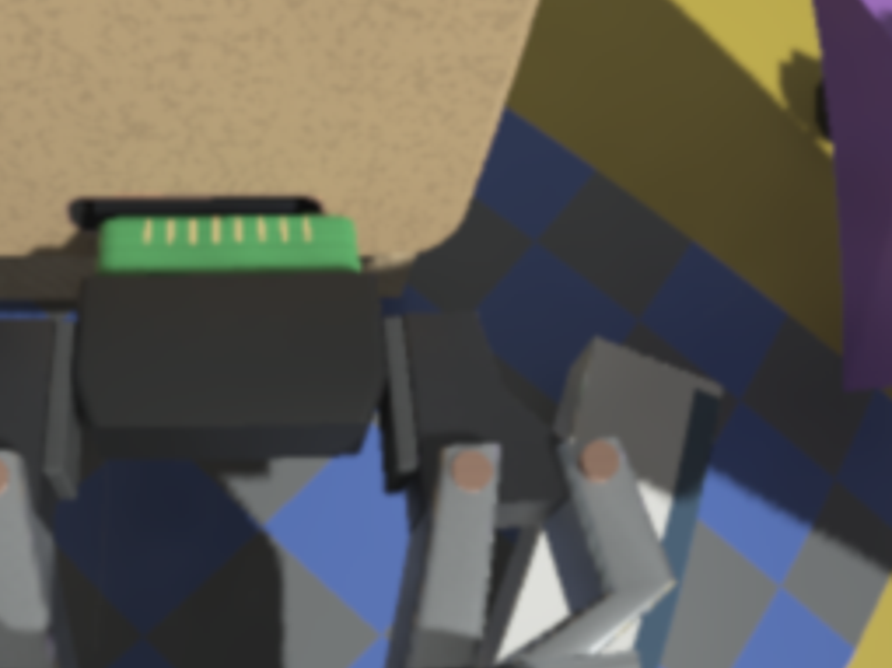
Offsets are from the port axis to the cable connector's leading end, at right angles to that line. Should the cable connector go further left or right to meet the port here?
left
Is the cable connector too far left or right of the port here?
right
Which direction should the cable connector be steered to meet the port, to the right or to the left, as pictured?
It should be steered to the left.
